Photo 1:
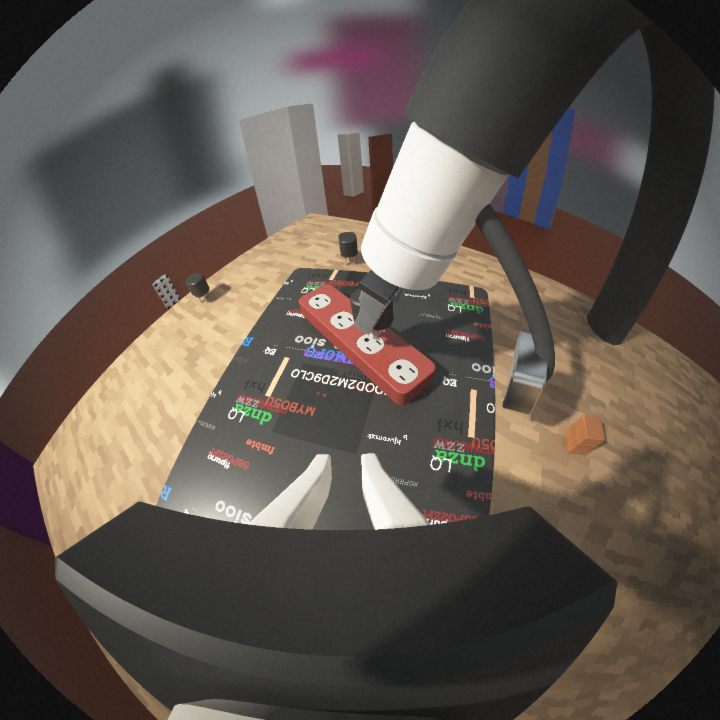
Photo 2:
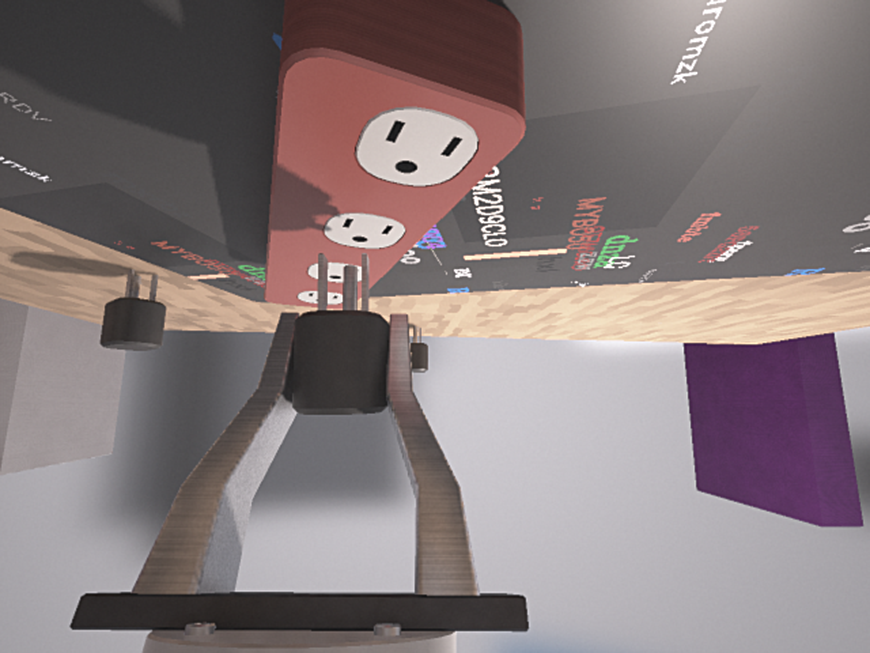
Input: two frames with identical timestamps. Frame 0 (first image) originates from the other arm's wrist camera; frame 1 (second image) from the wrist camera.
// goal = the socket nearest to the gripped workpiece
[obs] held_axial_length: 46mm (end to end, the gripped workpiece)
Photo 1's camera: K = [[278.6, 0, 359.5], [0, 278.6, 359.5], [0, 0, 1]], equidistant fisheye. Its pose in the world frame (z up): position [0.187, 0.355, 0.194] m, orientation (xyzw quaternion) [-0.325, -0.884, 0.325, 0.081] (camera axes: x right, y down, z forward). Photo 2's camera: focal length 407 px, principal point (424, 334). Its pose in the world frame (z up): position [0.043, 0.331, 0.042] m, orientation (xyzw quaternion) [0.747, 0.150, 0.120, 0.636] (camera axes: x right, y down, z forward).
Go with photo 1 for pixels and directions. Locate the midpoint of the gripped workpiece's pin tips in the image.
(374, 333)

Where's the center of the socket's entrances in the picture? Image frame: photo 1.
(370, 343)

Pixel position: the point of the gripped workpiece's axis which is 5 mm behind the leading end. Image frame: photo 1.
(374, 330)

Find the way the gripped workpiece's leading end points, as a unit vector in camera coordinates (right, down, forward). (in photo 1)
[0.11, 0.62, 0.77]

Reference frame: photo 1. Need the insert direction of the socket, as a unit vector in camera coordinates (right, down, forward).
[0.07, 0.63, 0.78]

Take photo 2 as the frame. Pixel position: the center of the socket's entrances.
(364, 232)

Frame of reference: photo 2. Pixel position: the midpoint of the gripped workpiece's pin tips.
(347, 261)

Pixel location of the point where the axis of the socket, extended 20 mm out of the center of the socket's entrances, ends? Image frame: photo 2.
(361, 292)

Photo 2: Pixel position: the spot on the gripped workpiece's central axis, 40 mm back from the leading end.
(345, 389)

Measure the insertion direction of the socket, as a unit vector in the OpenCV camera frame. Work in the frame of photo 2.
[0.01, -0.99, 0.16]

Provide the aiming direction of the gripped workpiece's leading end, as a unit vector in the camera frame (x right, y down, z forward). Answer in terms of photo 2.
[-0.01, -0.99, 0.13]

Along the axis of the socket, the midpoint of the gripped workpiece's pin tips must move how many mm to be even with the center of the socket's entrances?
10.8 mm

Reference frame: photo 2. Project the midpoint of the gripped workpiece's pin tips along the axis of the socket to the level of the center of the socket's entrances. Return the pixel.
(348, 228)

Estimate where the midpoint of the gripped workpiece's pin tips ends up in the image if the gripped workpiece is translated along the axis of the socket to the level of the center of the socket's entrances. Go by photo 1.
(375, 341)

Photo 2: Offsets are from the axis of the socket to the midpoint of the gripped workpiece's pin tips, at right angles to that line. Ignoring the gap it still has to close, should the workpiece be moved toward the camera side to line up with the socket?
No

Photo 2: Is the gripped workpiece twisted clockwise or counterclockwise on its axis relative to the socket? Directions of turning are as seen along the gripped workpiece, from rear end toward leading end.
counterclockwise

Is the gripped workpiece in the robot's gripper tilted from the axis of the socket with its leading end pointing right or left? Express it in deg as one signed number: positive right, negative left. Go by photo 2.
-2

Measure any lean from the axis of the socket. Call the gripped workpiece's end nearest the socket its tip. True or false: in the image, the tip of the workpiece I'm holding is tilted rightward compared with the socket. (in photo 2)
False

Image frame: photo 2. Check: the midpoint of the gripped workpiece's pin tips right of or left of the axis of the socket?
left

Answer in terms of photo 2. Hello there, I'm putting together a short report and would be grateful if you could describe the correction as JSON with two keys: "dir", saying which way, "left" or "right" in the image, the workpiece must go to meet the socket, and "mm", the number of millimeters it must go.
{"dir": "right", "mm": 4.9}

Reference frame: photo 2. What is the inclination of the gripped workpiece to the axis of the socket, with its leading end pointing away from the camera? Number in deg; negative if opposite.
-2

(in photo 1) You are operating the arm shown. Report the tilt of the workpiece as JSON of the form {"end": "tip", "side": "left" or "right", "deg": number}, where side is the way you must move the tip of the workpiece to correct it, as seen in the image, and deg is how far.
{"end": "tip", "side": "left", "deg": 2}
